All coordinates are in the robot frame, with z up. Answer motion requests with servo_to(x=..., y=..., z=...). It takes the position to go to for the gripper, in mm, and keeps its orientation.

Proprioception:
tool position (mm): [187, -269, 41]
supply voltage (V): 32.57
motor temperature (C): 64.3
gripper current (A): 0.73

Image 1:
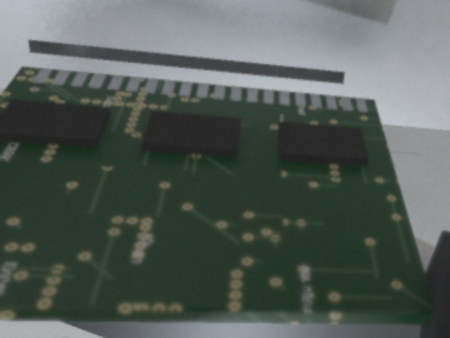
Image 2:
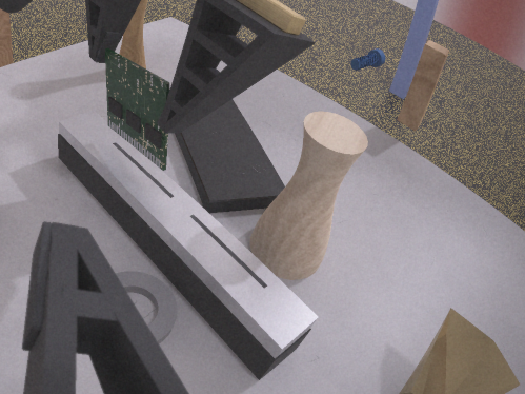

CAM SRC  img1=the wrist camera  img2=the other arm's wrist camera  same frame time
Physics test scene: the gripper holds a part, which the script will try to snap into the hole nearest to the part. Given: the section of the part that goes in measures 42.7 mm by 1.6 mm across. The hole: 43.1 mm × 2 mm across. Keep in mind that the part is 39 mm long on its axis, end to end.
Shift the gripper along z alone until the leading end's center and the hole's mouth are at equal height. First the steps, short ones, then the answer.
Now at [187, -269, 41]
Move by [0, 0, -10]
x: 187 + 0 = 187
y: -269 + 0 = -269
z: 41 - 10 = 31
Answer: servo_to(x=187, y=-269, z=31)
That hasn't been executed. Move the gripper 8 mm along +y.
servo_to(x=187, y=-261, z=41)
